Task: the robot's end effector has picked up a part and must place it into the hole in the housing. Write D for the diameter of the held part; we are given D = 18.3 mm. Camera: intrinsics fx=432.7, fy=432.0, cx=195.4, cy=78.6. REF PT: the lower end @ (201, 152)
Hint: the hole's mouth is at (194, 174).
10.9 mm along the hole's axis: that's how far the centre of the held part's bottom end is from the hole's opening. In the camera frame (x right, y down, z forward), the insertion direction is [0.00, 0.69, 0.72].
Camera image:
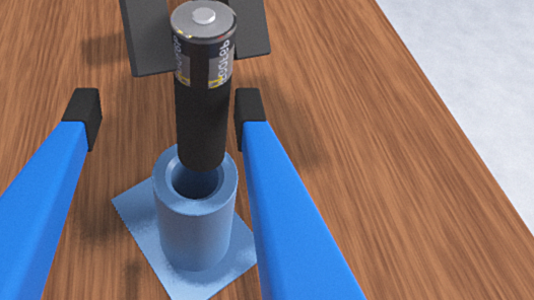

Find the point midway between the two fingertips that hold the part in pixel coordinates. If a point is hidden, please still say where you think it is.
(203, 65)

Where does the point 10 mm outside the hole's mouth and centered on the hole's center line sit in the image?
(194, 160)

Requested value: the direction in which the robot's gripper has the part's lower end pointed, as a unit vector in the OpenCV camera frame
[0.00, 0.69, 0.72]

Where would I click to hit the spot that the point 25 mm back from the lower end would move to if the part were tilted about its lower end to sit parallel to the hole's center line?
(201, 110)

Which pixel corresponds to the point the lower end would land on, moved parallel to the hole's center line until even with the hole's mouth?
(200, 167)

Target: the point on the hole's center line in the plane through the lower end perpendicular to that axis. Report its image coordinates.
(194, 159)

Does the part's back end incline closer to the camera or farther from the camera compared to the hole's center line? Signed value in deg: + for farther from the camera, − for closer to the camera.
0

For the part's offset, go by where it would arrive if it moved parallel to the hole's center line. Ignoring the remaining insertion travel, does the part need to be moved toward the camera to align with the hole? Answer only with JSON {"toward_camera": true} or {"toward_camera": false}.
{"toward_camera": true}

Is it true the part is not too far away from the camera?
No
